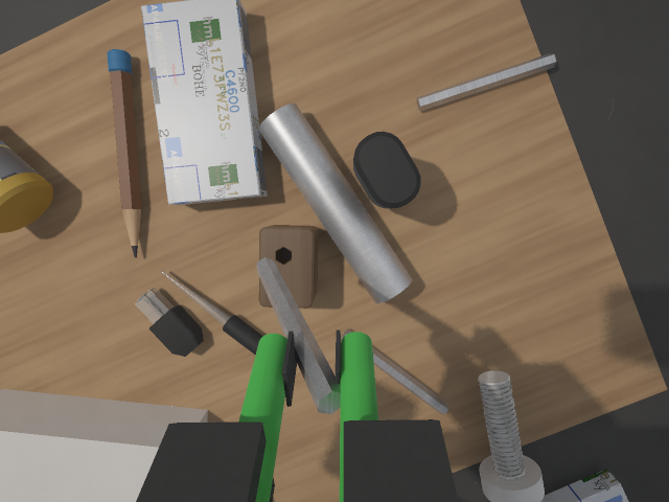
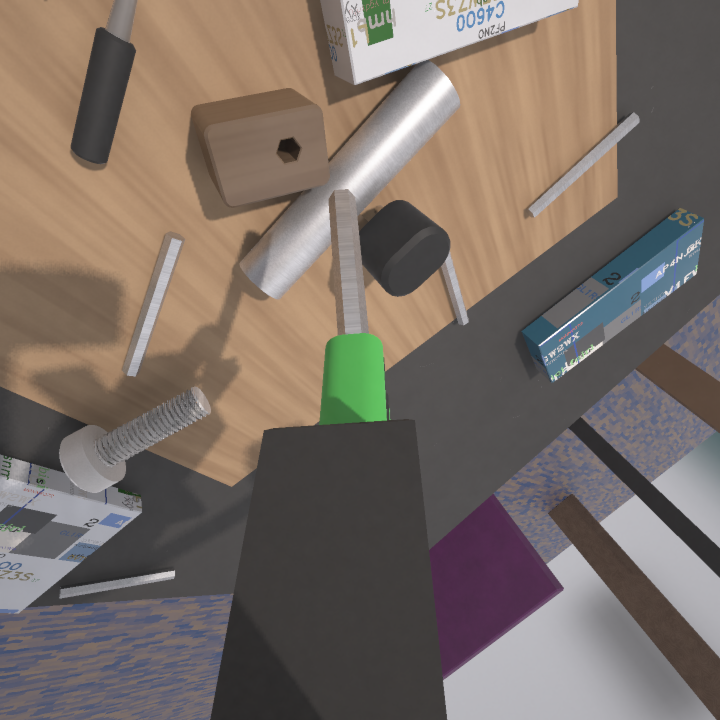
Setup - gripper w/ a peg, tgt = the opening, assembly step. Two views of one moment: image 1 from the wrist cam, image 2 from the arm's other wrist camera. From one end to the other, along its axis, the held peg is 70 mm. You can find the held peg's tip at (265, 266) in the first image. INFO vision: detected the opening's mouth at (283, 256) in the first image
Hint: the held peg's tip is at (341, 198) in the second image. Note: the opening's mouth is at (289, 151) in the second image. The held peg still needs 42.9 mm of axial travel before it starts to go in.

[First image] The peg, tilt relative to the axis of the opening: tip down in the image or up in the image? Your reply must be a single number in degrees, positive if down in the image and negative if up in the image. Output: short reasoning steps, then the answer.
Tip at (265, 266)
50 mm back along its center line: (305, 349)
If it were straight, that would be at (224, 293)
The difference has a component of 63.2 px down in the image
At about 3.75 px/mm, that's 63.2 / 3.75 = 16.9 mm
Its tail end leans asin(16.9 / 50) = 20° that way, so its tip points up in the image
Answer: -20

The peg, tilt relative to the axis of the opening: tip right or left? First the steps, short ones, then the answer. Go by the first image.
Tip at (265, 266)
50 mm back along its center line: (305, 349)
If it were straight, that would be at (224, 293)
The difference has a component of 74.4 px right
At about 3.82 px/mm, that's 74.4 / 3.82 = 19.5 mm
Its tail end leans asin(19.5 / 50) = 23° that way, so its tip points left
Answer: Left

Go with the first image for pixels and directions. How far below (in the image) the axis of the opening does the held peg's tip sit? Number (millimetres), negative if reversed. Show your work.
Tip at (265, 266), opening at (283, 256)
Gap along the axis ≈ 42.9 mm
Pushed straight in, it lands at (283, 253)
Its miss has a component of 2.4 px up in the image
Scale that way ≈ 2.09 px/mm
Offset = 2.4 / 2.09 = 1.1 mm
Answer: -1.1

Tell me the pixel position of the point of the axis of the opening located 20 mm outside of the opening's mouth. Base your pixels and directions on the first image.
(276, 261)

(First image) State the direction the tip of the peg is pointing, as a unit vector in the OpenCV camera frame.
[-0.37, -0.42, 0.83]

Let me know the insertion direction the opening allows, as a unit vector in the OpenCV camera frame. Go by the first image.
[0.03, -0.10, 0.99]

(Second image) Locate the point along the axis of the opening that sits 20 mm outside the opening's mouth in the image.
(309, 170)

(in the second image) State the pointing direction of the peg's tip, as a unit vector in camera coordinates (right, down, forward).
[-0.08, -0.92, 0.38]

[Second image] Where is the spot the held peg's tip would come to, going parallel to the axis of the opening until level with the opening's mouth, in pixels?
(292, 150)
